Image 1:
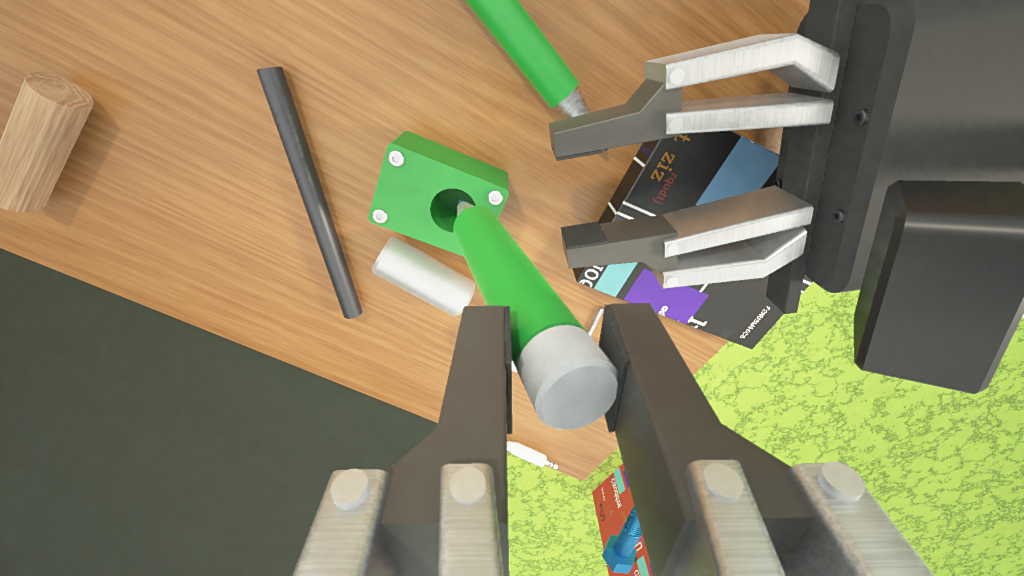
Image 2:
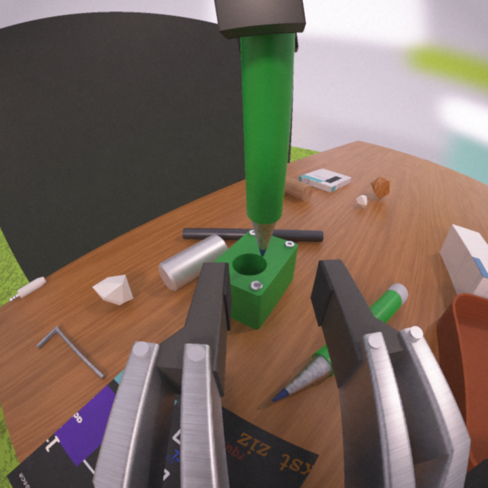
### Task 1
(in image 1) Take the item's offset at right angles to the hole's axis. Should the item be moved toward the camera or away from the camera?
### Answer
away from the camera
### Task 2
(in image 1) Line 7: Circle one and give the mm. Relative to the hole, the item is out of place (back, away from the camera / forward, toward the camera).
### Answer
Forward, toward the camera, 9.4 mm
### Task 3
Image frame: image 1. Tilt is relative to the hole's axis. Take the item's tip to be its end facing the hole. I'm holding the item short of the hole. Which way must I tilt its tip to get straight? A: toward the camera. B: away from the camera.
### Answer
A
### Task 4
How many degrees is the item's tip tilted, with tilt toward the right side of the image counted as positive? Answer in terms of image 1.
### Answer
-14°
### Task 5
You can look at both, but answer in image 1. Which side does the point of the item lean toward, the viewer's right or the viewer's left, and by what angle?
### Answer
The viewer's left, 14°
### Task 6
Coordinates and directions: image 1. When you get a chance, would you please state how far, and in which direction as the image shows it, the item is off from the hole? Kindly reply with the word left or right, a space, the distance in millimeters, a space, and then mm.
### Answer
right 1.7 mm
